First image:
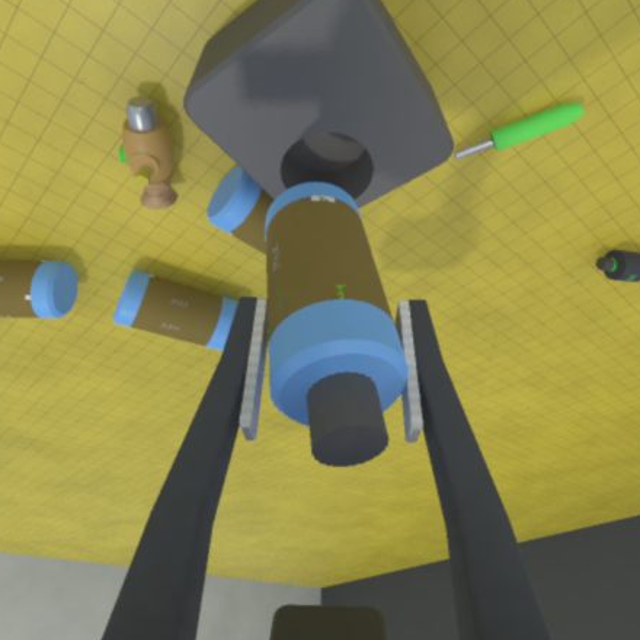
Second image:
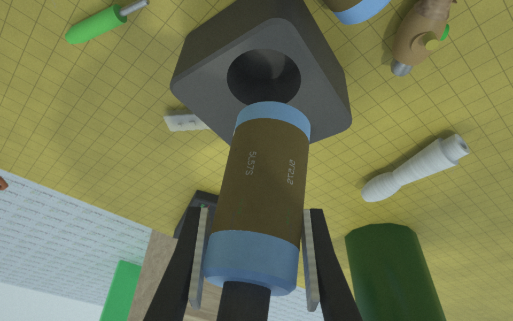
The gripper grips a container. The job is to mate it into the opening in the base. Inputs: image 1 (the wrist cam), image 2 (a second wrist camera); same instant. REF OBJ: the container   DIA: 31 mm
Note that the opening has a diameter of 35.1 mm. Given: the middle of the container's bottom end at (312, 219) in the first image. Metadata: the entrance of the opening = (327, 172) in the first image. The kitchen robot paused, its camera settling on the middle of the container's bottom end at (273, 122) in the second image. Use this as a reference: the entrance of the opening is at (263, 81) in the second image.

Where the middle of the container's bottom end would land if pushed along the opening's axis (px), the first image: (312, 171)

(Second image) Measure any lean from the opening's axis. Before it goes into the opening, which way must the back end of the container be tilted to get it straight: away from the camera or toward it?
The back end must be tilted 8° toward the camera.

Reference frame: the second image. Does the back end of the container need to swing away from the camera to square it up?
No
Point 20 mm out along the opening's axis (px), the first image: (328, 207)
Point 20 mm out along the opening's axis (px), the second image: (261, 110)
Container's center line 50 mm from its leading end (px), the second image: (255, 237)
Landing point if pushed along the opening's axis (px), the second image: (275, 82)
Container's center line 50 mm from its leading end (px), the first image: (331, 335)

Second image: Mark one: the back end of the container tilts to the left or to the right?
left

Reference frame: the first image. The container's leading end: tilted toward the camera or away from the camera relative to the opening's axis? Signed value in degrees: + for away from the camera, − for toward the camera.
8

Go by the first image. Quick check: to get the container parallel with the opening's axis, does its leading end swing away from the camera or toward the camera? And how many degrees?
Toward, 8°
